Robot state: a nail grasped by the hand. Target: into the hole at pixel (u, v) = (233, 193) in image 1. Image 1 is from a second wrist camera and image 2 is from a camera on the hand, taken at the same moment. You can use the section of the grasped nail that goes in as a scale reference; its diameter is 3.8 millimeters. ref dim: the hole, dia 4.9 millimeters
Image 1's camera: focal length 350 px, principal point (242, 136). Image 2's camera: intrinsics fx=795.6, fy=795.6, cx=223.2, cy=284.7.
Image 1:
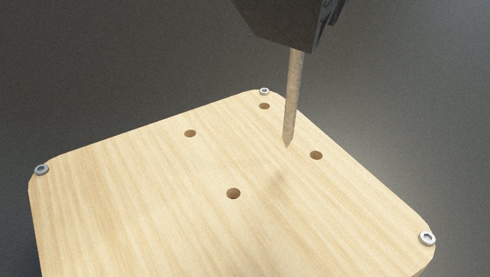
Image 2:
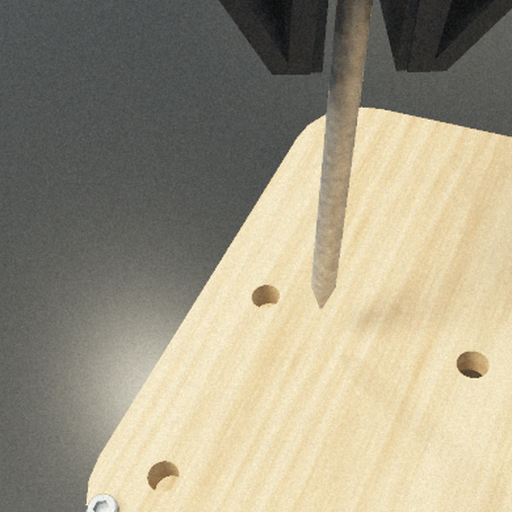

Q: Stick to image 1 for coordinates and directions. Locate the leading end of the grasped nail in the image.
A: (286, 147)

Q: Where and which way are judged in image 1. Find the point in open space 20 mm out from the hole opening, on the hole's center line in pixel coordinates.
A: (231, 151)

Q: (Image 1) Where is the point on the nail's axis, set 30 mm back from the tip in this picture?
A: (293, 83)

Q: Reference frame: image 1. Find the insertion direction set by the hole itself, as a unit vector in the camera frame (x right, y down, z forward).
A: [0.01, 0.74, 0.67]

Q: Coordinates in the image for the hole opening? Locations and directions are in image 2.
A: (472, 364)

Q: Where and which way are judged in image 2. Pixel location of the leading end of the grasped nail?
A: (320, 307)

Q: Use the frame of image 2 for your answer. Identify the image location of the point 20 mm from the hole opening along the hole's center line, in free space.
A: (487, 287)

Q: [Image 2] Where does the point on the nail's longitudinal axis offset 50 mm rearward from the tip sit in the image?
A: (352, 21)

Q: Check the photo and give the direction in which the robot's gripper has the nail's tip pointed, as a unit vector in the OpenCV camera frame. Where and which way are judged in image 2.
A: [0.02, 0.64, 0.76]

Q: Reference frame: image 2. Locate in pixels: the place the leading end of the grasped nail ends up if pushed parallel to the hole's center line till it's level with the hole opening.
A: (323, 332)

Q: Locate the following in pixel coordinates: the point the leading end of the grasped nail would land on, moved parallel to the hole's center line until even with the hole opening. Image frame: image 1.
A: (284, 161)

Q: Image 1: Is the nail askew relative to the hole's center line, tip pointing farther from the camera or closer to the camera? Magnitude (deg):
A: Farther, 7.8°

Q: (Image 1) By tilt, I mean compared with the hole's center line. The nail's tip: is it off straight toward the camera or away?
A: Away, by 7.8°.

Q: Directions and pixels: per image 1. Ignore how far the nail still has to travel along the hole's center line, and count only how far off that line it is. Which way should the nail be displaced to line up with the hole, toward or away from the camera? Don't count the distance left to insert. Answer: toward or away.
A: toward

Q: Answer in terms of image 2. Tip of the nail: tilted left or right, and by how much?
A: Left by 6.5°

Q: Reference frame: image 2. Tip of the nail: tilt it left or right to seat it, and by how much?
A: Right by 6.5°
